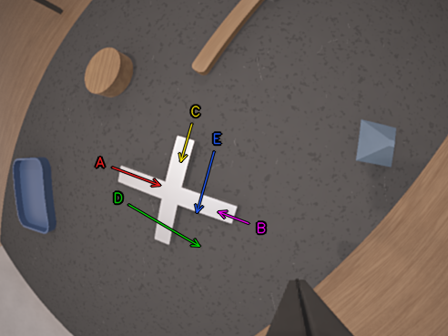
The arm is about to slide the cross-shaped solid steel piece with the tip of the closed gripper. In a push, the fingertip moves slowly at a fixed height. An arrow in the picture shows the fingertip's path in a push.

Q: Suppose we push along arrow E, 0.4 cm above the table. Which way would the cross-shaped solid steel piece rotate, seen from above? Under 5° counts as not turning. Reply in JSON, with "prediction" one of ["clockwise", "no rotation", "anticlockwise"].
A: {"prediction": "clockwise"}
